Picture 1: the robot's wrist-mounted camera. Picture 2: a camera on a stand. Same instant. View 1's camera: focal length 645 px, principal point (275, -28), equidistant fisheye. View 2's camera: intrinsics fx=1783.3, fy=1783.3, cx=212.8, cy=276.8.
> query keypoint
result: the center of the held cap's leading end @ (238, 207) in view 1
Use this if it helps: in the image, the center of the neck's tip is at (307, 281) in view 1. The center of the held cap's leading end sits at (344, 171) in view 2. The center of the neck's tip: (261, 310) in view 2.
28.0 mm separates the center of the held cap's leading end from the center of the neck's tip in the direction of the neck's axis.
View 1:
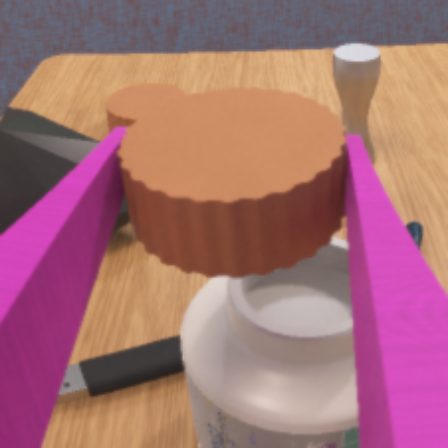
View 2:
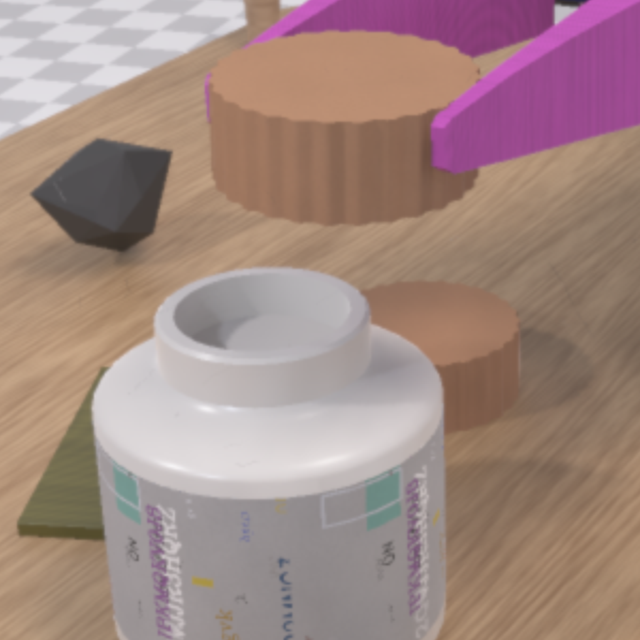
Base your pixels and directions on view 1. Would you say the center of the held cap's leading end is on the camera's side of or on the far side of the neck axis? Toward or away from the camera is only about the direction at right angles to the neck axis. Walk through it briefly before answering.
View 1: bottom at (238, 207), neck at (307, 281)
View 2: bottom at (344, 171), neck at (261, 310)
Let g be the gap along the axis, d the offset away from view 1's camera, and s the offset to the right in view 1
s ≈ -15.2 mm
In view 1 it looks 15.8 mm out along the axis: 0.74 g + 0.68 d + 0.04 s = 15.8
In view 2 it looks 23.2 mm out along the axis: 0.9 g - 0.34 d + 0.27 s = 23.2
Solving: g = 28.0 mm, d = -6.3 mm
Answer: camera's side

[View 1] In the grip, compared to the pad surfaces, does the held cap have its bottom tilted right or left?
right

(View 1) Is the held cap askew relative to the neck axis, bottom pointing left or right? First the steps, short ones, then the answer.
Bottom at (238, 207)
10 mm back along its center line: (234, 168)
If it were straight, that would be at (236, 168)
The difference has a component of 1.8 px left
At about 4.85 px/mm, that's 1.8 / 4.85 = 0.4 mm
Its tail end leans asin(0.4 / 10) = 2° that way, so its bottom points right
Answer: right
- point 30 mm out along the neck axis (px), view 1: (308, 182)
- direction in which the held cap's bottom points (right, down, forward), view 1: [0.05, 0.96, 0.26]
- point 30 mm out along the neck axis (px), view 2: (252, 156)
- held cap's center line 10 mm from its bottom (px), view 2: (344, 117)
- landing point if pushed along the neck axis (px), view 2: (350, 316)
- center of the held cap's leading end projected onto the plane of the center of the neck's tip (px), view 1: (244, 299)
